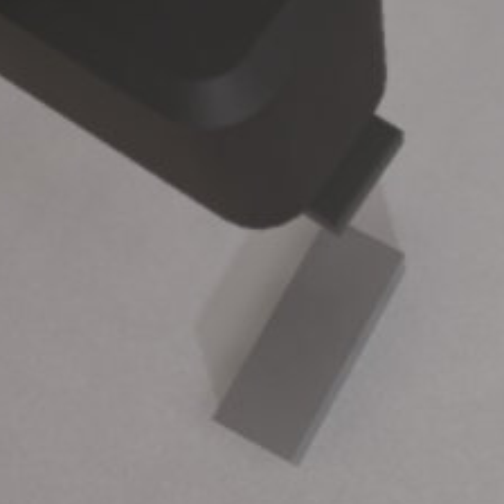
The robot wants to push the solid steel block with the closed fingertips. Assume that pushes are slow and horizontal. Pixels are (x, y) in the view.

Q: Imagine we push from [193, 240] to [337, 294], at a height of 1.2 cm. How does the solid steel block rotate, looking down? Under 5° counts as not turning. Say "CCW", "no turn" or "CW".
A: CW

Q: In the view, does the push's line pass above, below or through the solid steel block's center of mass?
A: Above it

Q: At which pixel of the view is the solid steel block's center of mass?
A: [313, 341]

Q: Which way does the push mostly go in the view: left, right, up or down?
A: right
